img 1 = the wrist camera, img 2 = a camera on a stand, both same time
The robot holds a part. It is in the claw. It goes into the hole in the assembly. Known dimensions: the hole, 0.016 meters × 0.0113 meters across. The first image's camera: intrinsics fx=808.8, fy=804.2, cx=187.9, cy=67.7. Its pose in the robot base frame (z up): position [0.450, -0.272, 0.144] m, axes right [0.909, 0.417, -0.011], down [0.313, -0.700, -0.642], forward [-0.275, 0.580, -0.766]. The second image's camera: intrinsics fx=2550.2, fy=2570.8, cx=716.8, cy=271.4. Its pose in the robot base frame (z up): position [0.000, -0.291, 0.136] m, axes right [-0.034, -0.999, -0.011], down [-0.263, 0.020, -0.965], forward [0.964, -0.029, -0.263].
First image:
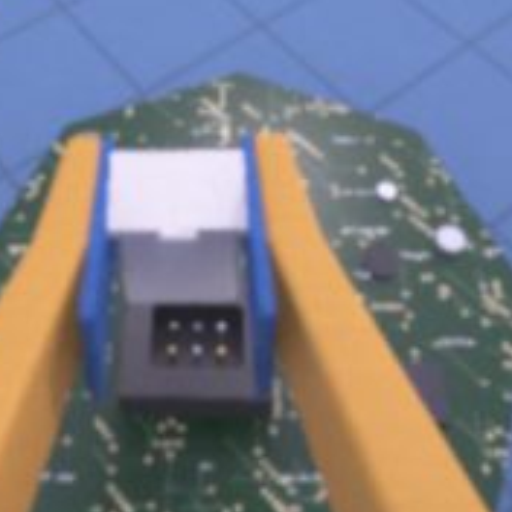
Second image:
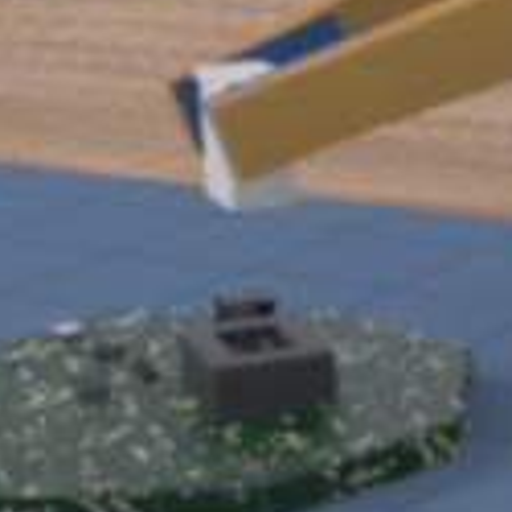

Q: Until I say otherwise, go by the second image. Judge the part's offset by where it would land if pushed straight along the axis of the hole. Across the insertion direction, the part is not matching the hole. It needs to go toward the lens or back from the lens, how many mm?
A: Back from the lens, 2.4 mm.
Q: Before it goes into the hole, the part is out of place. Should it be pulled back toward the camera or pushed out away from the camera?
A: Pushed out
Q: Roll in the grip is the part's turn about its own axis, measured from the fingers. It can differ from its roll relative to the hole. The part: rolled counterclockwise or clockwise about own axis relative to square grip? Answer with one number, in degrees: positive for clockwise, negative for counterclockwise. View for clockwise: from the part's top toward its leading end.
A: 0
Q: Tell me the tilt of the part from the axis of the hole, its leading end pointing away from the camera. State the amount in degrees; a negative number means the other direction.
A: 0
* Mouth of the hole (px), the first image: [197, 334]
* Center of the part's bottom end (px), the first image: [180, 267]
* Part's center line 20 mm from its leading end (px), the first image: [177, 196]
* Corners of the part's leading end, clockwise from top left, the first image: [128, 235], [231, 233], [235, 301], [125, 303]
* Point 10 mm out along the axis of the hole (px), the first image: [197, 310]
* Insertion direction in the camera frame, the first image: [0.01, 0.64, 0.77]
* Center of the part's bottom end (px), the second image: [250, 199]
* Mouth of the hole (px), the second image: [255, 339]
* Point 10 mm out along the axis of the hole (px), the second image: [251, 283]
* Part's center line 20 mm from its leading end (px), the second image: [243, 83]
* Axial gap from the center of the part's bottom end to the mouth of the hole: 25.2 mm
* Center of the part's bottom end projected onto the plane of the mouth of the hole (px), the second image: [258, 342]
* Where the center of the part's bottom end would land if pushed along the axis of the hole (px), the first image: [183, 333]
